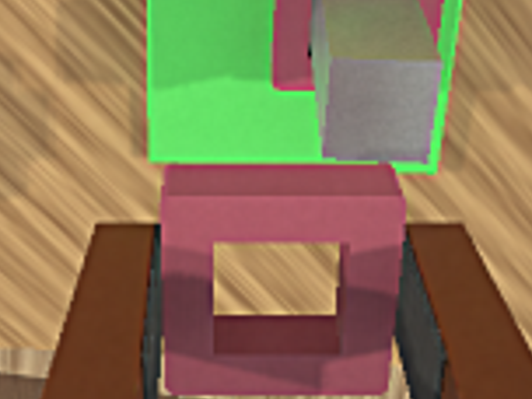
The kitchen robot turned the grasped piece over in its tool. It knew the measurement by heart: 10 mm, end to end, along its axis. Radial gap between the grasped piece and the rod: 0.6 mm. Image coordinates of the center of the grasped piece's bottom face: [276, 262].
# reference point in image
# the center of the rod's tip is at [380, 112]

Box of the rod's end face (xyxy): [321, 57, 442, 163]
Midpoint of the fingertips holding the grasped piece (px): [278, 267]
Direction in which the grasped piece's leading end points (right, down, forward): [0.00, -0.51, 0.86]
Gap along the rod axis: 20 mm
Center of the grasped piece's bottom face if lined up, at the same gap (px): [394, 173]
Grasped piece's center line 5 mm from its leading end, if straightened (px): [276, 282]
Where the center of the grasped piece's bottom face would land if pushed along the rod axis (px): [275, 194]
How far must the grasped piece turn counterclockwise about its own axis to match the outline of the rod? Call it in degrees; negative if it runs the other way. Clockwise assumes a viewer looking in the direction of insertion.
-2
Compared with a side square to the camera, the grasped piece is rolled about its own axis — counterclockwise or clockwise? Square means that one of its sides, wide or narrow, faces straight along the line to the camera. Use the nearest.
Clockwise
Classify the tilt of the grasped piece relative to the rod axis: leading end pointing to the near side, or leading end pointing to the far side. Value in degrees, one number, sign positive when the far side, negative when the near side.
1
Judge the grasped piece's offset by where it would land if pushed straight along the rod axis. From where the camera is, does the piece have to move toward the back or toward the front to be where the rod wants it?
front
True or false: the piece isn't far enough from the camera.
False
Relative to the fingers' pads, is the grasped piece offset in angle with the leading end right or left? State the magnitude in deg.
0 deg
